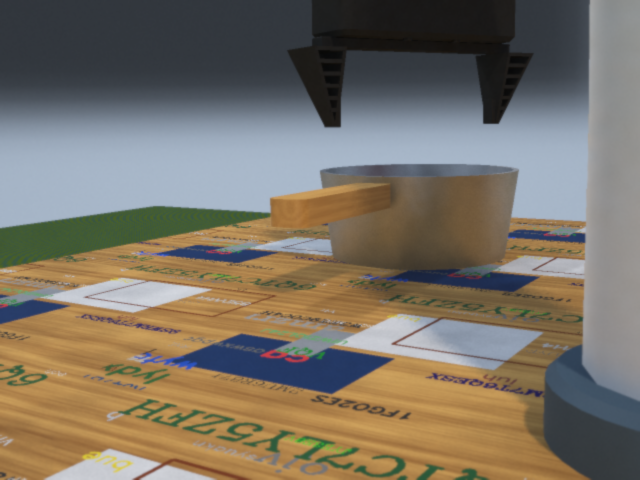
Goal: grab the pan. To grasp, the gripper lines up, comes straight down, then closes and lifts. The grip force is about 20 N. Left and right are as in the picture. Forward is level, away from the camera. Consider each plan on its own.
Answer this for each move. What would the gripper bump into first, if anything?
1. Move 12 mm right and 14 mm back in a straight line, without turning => Nothing
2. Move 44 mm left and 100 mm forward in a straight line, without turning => Nothing
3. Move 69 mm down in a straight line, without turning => The pan
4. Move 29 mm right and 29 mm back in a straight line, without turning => Nothing
